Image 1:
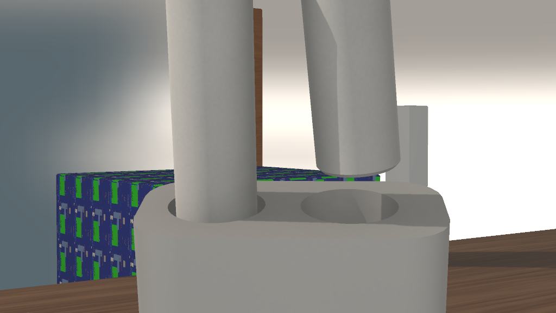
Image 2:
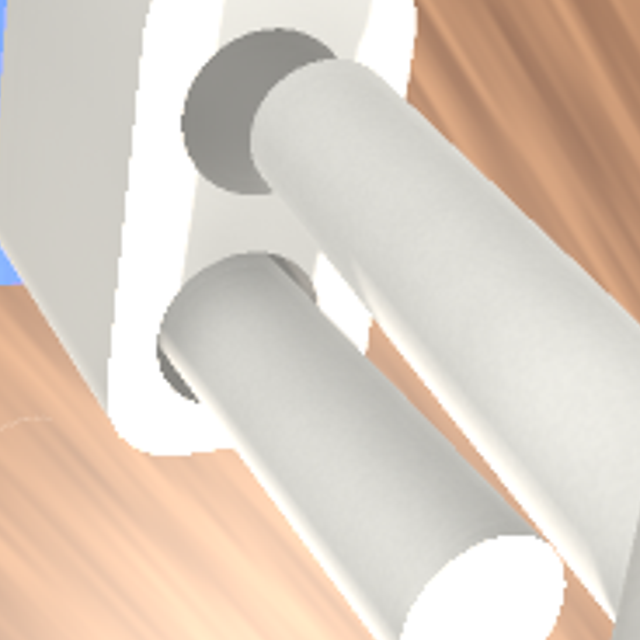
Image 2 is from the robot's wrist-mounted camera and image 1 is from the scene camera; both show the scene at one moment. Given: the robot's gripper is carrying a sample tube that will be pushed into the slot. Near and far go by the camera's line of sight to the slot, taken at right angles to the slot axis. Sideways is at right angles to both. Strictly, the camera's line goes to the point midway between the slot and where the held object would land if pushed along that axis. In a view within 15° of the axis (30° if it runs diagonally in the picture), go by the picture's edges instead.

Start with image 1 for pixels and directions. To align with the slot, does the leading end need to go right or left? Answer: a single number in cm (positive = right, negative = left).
-0.20
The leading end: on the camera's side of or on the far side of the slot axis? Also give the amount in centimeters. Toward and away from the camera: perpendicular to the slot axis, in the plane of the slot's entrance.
camera's side, 0.25 cm
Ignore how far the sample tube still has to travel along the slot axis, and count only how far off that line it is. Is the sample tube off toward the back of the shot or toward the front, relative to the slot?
Toward the front
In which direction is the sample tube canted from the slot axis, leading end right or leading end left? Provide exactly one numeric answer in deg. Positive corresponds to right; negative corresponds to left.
5
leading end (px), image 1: (358, 165)
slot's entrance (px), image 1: (349, 205)
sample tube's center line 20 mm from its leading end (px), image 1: (351, 82)
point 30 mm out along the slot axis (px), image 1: (350, 83)
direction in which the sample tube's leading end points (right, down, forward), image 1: [0.10, 0.96, 0.28]
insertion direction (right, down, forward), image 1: [0.01, 0.95, 0.30]
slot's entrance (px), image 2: (268, 113)
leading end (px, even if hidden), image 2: (322, 126)
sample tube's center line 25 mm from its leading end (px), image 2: (404, 216)
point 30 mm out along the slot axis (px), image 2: (367, 196)
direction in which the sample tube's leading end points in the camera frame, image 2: [-0.54, -0.41, 0.74]
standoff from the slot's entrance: 1.09 cm
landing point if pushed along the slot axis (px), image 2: (288, 99)
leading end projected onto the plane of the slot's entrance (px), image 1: (357, 209)
